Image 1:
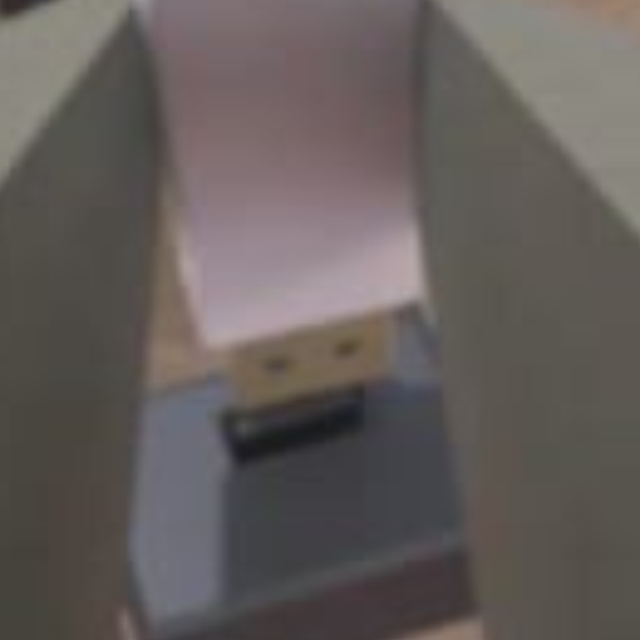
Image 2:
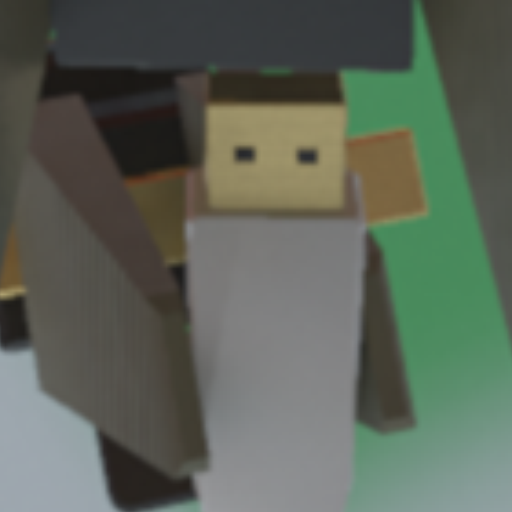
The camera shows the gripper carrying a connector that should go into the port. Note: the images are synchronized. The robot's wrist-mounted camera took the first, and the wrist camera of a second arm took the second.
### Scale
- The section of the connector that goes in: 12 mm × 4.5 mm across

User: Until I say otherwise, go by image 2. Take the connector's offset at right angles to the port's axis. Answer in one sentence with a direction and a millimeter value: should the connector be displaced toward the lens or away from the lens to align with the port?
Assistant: It should be displaced 1.3 mm away from the lens.

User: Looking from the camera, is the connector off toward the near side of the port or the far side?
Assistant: Near side

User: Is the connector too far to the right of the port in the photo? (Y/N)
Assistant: Y

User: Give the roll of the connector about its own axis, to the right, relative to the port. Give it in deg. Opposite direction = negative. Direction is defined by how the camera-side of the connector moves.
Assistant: 5

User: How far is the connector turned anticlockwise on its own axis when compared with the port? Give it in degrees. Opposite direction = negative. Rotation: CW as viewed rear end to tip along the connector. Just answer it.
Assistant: -5

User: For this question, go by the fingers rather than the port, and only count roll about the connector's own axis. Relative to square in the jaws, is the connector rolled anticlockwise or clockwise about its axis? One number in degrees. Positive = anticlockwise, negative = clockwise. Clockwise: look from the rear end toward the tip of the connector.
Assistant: 13

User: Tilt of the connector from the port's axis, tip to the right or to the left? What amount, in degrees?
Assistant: Right, 2 degrees

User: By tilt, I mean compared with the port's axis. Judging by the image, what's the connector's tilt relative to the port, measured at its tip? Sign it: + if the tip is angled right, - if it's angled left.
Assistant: 2°
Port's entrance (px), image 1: (299, 417)
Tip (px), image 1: (307, 368)
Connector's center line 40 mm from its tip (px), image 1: (278, 41)
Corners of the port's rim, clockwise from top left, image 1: (212, 412), (364, 366), (388, 422), (233, 469)
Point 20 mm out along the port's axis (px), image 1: (296, 281)
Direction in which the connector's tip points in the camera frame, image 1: [0.14, 0.63, 0.76]
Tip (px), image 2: (275, 86)
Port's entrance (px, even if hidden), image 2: (260, 31)
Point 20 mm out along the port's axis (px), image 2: (267, 206)
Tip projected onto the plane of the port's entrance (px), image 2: (273, 40)
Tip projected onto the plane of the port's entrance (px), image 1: (308, 399)
